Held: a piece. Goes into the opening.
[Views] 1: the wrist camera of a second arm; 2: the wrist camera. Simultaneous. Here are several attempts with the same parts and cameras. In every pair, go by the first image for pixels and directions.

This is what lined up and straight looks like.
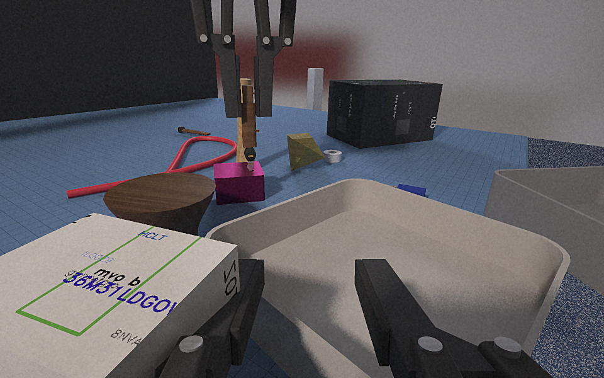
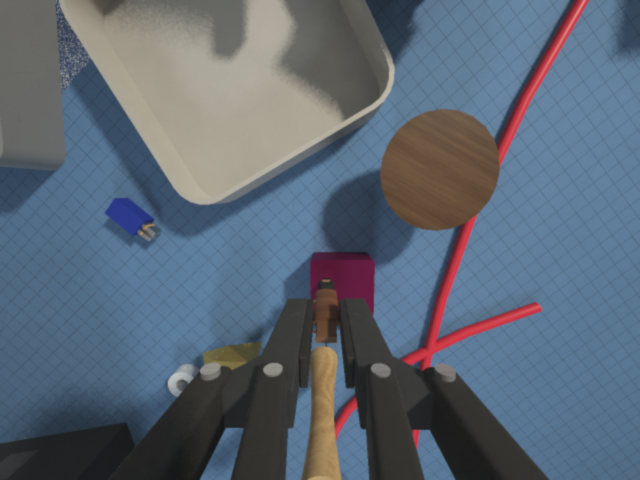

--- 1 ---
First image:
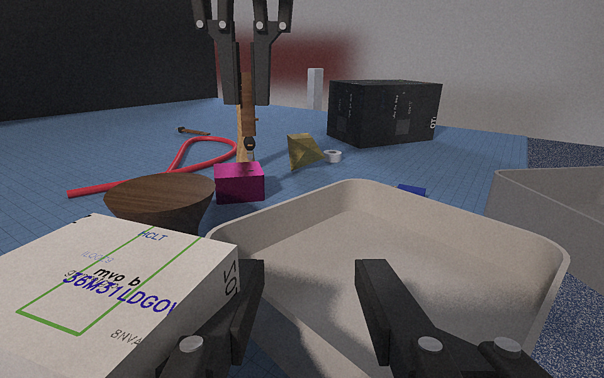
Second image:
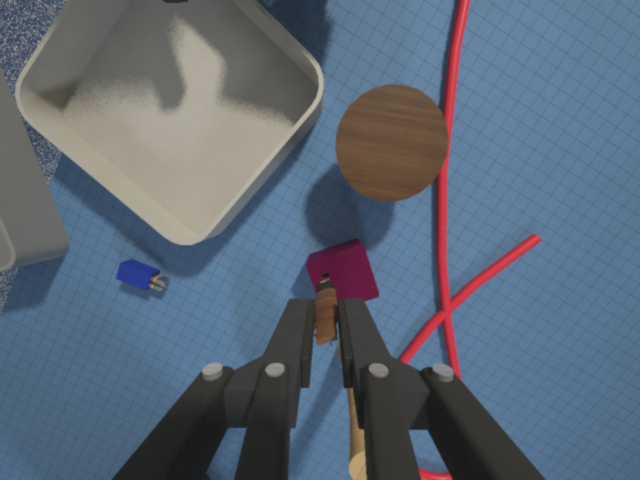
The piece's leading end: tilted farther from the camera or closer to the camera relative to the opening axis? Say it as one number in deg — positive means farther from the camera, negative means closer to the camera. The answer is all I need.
0
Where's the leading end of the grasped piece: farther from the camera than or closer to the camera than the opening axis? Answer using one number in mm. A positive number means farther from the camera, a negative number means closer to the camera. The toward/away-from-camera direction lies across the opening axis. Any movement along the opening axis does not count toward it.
+0.1
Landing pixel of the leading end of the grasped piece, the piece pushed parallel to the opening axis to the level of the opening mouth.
(250, 170)

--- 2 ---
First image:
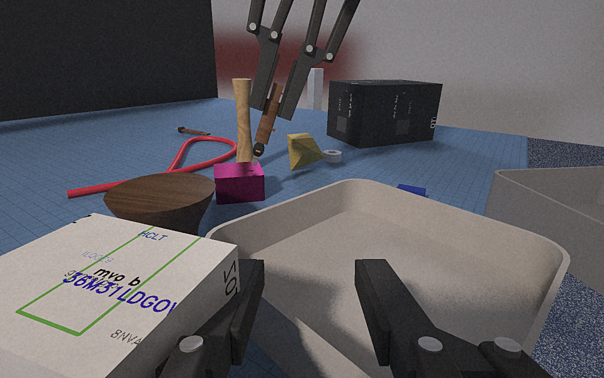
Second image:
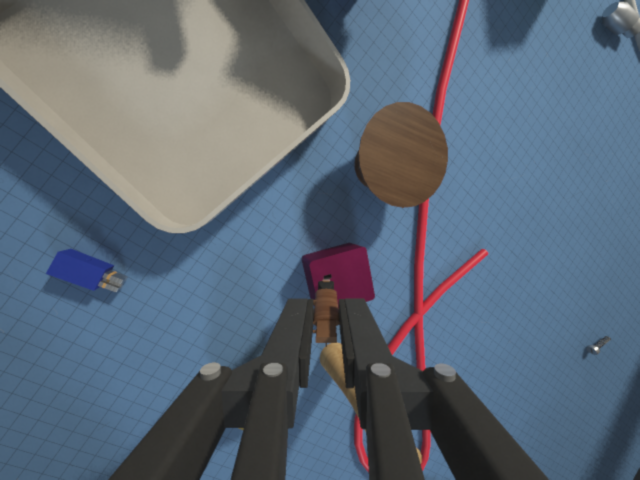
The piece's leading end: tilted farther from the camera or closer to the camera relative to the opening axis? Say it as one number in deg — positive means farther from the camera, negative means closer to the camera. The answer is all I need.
-1
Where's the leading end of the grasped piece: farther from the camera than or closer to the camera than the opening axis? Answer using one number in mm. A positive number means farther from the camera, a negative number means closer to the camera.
+0.5
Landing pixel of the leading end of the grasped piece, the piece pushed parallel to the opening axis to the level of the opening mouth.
(253, 170)

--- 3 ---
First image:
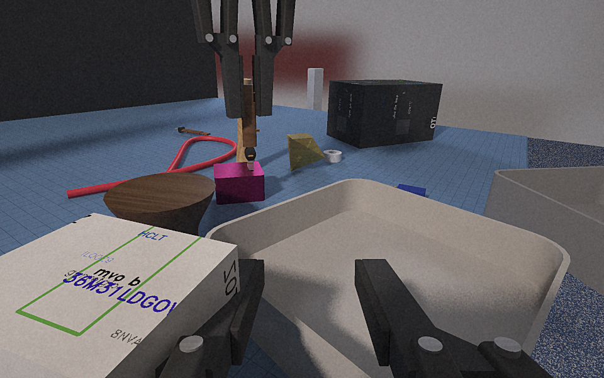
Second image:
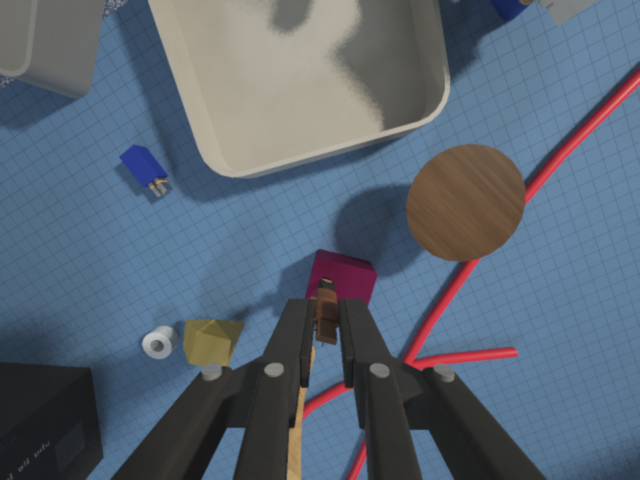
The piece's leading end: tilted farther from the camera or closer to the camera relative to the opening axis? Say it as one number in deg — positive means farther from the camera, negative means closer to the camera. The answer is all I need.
+2
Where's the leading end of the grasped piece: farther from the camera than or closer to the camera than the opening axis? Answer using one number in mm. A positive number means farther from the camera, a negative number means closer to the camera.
0.0
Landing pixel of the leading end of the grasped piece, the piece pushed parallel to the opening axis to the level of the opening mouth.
(250, 170)

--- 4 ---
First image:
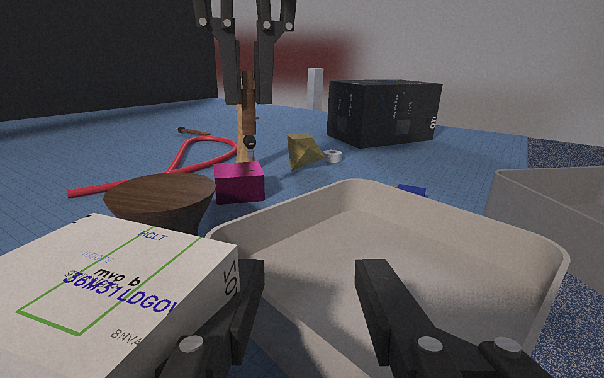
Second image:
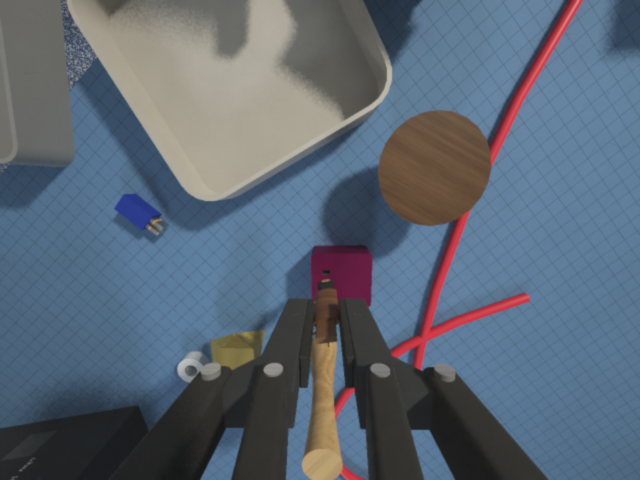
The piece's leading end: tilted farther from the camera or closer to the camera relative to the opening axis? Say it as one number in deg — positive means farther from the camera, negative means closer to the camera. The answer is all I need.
+2
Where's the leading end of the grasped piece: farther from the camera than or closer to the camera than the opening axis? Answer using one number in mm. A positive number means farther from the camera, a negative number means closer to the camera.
+1.6
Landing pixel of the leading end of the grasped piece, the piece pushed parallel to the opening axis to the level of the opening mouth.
(250, 170)
